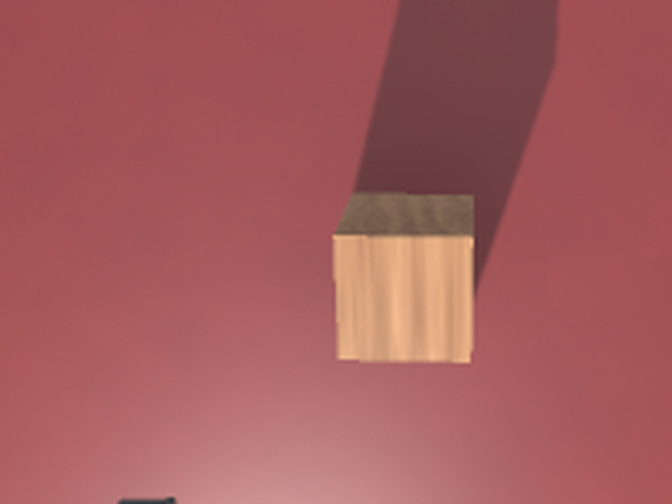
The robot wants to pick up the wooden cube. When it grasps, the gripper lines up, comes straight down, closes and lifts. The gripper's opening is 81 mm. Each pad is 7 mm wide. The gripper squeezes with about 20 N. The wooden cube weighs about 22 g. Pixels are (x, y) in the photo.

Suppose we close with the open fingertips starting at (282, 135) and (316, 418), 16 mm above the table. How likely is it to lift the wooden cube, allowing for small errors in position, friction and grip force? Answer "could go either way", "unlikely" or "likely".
unlikely
